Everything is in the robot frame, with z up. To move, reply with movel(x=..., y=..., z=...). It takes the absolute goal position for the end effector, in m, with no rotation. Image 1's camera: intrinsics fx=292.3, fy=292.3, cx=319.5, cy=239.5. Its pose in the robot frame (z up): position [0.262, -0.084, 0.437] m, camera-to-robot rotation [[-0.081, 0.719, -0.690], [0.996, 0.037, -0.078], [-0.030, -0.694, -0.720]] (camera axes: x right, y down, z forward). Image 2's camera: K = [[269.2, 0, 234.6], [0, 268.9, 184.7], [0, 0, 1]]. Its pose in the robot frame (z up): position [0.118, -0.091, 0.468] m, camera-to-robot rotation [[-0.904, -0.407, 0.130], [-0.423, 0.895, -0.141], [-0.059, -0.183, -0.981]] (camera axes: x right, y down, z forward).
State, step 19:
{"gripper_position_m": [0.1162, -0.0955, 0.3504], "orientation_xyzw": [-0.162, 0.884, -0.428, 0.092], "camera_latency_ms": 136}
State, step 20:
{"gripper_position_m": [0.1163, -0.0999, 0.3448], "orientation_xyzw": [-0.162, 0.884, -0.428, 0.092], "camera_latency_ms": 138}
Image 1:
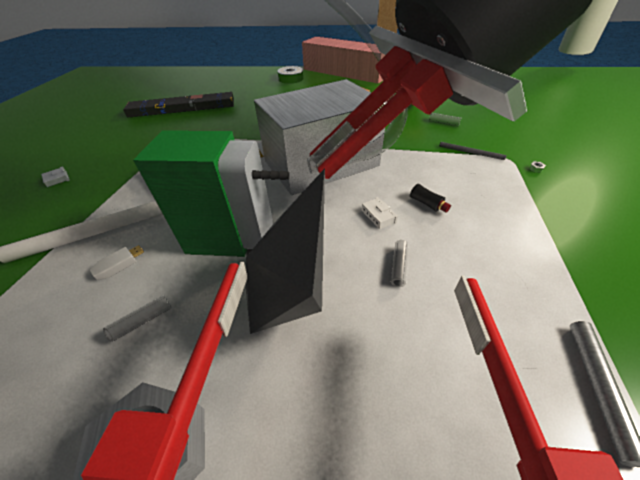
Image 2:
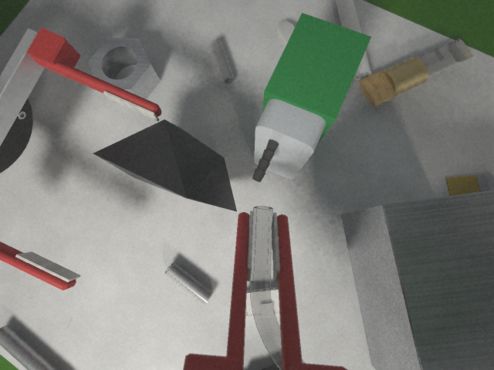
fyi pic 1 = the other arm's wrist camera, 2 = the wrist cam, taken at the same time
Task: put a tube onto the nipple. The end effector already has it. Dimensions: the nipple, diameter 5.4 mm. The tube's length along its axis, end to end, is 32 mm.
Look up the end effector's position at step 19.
[0.1162, -0.0955, 0.3504]
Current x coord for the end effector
0.1163
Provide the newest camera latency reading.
138 ms
